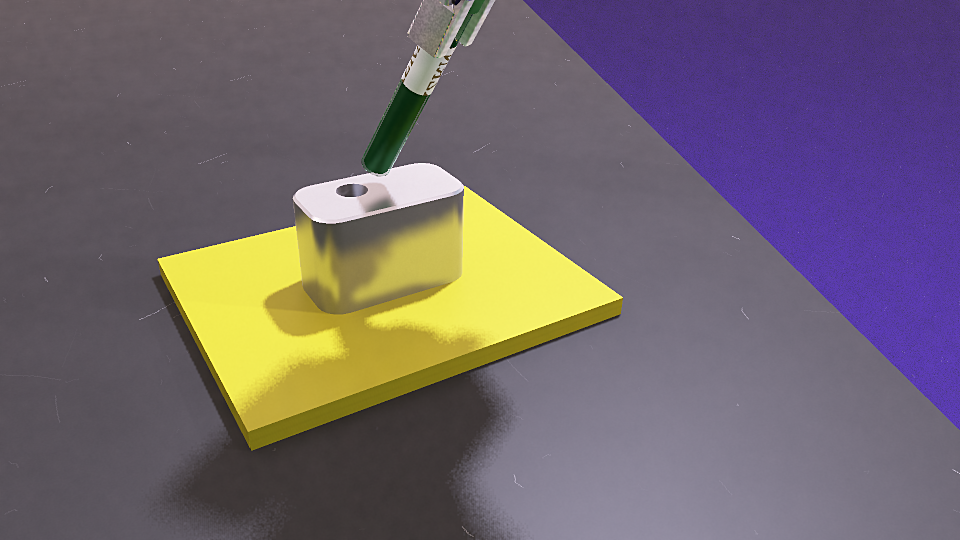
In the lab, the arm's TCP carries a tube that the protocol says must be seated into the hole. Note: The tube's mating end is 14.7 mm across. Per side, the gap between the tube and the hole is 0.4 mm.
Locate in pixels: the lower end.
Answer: (374, 167)
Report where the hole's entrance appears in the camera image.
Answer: (351, 190)
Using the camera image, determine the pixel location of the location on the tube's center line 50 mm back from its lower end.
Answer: (416, 85)
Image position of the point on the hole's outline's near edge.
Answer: (352, 197)
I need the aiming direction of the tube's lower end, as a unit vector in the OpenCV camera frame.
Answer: [-0.45, 0.64, 0.62]
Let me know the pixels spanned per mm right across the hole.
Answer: 2.1
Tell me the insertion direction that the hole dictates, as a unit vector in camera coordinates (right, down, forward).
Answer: [-0.03, 0.86, 0.51]
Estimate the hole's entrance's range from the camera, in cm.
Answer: 37.7 cm
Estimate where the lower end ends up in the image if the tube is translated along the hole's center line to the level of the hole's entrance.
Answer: (375, 185)
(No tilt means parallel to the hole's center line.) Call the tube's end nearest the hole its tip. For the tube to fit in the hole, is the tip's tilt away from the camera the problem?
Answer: Yes
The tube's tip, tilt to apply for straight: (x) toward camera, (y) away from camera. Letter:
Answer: x
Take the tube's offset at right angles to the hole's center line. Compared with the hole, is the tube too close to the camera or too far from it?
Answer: Too far
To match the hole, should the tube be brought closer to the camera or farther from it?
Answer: Closer
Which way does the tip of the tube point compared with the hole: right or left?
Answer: Left
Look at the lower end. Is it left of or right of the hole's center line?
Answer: Right
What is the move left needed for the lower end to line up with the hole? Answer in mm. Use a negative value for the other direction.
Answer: 12
